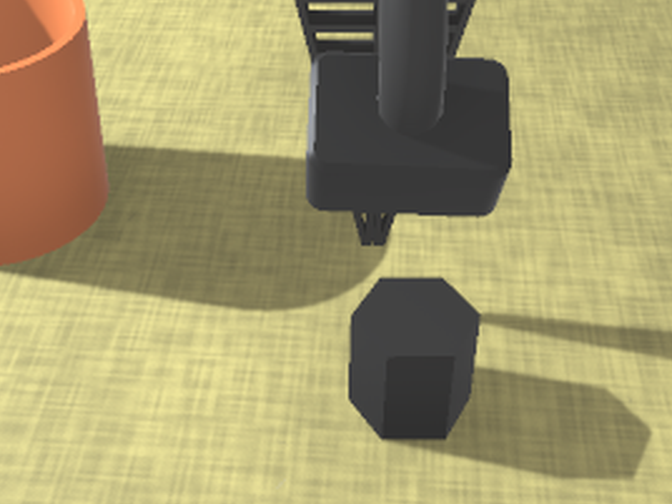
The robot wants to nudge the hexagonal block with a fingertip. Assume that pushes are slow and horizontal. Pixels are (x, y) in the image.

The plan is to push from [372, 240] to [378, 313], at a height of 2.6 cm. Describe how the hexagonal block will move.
It slides, and turns counterclockwise by about 10° (seen from above).
